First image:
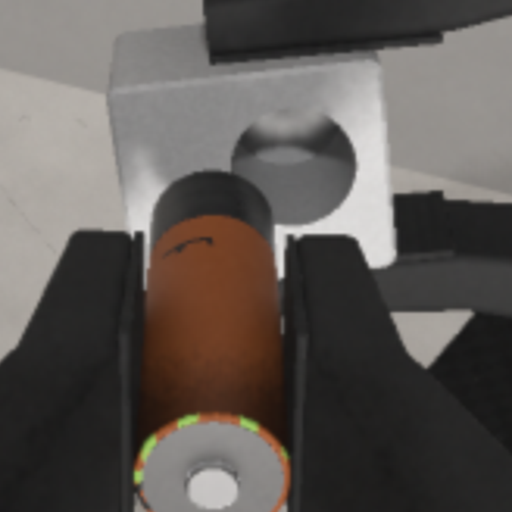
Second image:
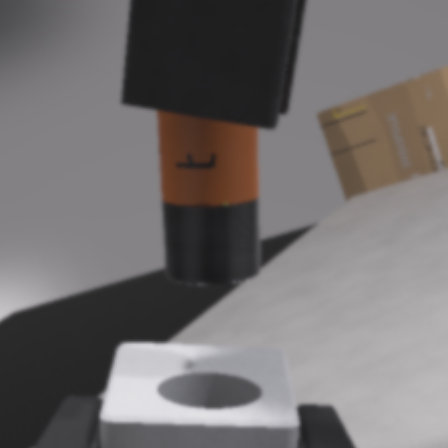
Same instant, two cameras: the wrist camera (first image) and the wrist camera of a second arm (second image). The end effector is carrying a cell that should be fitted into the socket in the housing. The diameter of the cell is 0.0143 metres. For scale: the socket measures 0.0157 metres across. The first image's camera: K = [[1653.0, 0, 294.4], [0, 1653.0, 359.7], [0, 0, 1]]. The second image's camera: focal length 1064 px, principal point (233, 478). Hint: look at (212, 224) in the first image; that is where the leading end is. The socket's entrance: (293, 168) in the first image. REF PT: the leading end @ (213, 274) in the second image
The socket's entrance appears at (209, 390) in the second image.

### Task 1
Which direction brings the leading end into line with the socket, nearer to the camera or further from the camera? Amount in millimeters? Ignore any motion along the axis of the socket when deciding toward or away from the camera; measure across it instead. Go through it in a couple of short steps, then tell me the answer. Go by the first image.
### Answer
The first image: leading end at (212, 224), socket at (293, 168)
The second image: leading end at (213, 274), socket at (209, 390)
Let g be the gap along the axis, d the offset away from the first image's camera, and s the offset to the right in the first image
s ≈ -10.3 mm
In the first image it looks 5.1 mm out along the axis: 0.37 g + 0.93 d + 0.06 s = 5.1
In the second image it looks 17.4 mm out along the axis: 0.94 g + 0.01 d - 0.35 s = 17.4
Solving: g = 14.7 mm, d = 0.3 mm
So: nearer, 0.3 mm
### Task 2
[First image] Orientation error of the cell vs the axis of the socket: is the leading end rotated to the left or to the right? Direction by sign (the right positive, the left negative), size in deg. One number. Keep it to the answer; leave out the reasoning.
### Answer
+1
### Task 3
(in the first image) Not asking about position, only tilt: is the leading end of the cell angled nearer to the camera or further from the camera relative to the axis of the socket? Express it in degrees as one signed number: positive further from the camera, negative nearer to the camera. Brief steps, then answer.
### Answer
Leading end at (212, 224)
50 mm back along its center line: (212, 480)
If it were straight, that would be at (217, 448)
The difference has a component of 32.8 px further from the camera
At about 9.48 px/mm, that's 32.8 / 9.48 = 3.5 mm
Its tail end leans asin(3.5 / 50) = 4° that way, so its leading end points nearer to the camera
So: -4
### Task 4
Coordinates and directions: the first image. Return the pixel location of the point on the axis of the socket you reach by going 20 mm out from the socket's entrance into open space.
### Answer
(303, 233)
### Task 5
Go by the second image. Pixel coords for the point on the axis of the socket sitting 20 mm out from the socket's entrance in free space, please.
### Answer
(214, 255)
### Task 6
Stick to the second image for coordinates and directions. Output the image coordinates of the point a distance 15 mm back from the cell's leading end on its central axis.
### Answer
(209, 172)
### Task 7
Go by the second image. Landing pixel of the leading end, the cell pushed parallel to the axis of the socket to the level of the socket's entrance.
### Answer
(209, 367)
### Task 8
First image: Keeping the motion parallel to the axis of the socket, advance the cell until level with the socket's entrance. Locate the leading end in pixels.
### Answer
(211, 176)
